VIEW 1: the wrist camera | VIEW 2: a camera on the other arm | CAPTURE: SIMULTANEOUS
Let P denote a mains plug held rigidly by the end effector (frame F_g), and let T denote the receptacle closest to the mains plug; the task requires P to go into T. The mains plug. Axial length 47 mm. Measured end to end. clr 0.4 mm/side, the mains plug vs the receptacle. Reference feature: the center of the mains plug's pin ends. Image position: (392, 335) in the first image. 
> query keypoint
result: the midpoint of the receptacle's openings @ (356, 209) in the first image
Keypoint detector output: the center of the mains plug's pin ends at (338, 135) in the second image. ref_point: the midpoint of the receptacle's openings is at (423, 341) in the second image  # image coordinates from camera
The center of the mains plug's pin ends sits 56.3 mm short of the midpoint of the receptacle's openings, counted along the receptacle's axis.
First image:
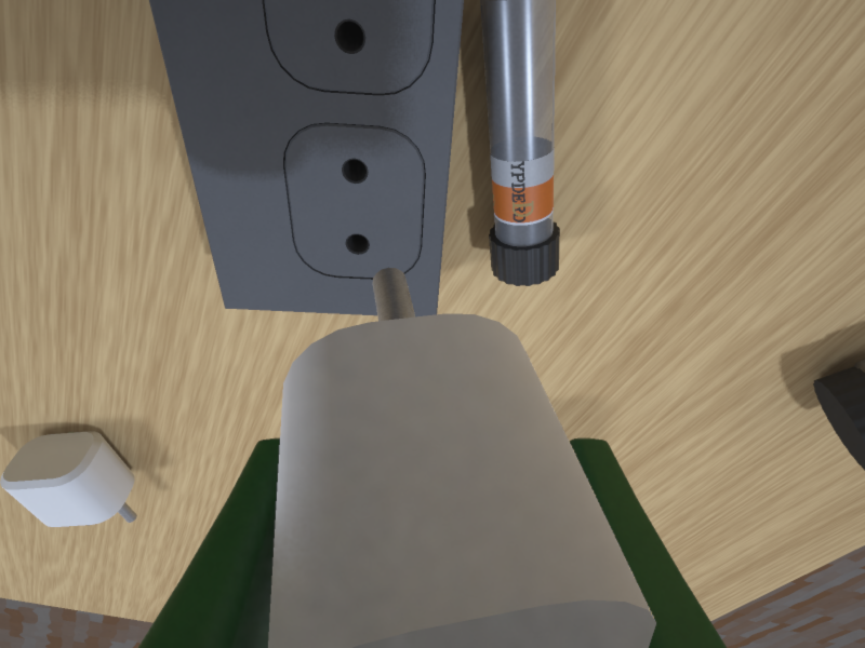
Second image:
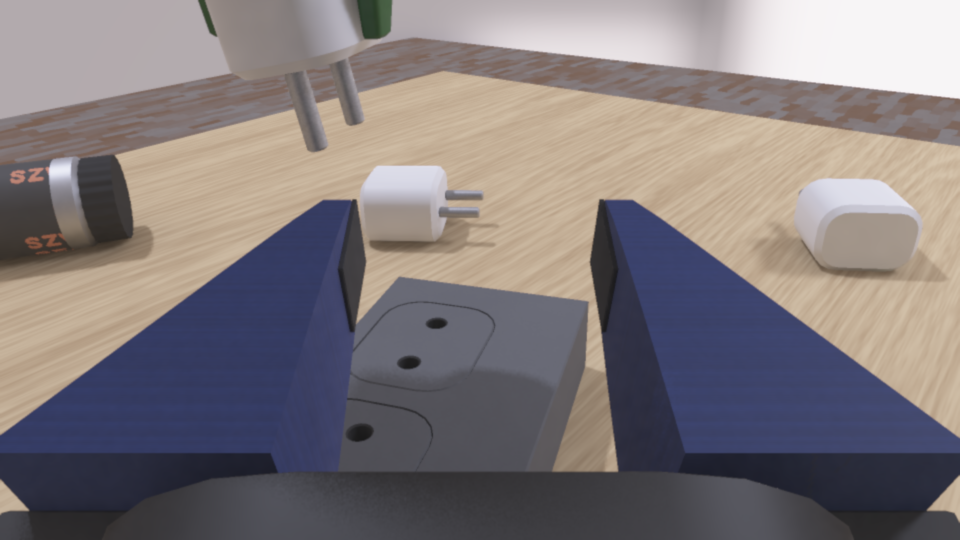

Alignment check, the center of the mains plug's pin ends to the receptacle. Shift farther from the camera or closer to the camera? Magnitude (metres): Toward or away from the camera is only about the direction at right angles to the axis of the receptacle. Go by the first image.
0.0118 m farther

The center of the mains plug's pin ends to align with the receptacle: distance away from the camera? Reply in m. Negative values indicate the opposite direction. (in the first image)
0.0118

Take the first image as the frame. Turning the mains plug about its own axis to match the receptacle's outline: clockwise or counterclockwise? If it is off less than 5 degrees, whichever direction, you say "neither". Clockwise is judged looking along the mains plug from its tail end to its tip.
neither

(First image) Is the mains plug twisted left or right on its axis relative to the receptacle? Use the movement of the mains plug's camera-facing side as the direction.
Left

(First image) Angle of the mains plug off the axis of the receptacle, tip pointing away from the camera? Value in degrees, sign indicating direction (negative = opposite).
2.8

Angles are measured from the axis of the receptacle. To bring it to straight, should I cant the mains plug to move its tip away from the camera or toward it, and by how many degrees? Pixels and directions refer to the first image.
Tip toward the camera, 2.8°

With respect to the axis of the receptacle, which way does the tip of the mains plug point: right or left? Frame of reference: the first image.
Left

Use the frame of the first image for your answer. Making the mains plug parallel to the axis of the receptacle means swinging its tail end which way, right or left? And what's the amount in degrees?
9.9 degrees left

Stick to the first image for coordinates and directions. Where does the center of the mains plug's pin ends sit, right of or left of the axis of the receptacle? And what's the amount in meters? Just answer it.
0.0100 m right

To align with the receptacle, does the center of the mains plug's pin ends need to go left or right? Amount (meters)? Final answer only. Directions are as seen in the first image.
0.0100 m left
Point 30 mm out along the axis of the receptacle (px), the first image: (338, 282)
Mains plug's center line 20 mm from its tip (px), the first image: (414, 448)
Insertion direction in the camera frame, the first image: [0.00, -0.64, 0.77]
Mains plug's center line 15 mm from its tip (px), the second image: (317, 65)
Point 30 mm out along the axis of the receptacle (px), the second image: (415, 235)
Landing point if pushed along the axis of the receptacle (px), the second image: (364, 356)
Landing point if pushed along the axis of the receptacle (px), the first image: (407, 171)
